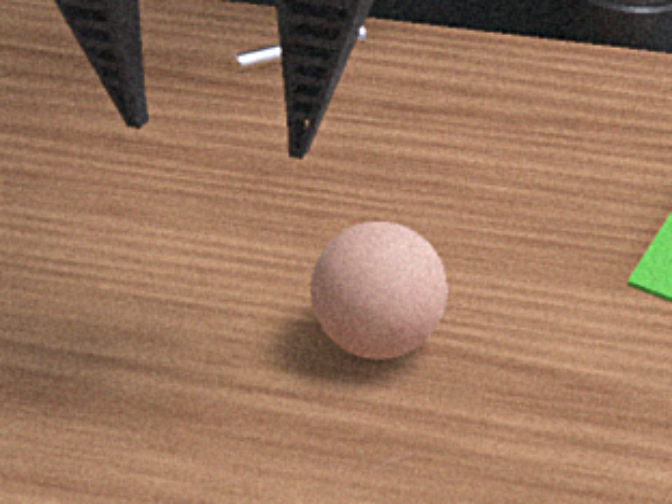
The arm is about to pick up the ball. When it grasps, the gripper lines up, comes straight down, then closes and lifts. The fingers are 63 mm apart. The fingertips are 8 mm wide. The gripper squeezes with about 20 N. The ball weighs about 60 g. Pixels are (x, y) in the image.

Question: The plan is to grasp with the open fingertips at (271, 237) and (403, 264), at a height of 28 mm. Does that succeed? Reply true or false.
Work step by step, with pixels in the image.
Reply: Way in: a finger hits the ball at (403, 228).
Answer: false
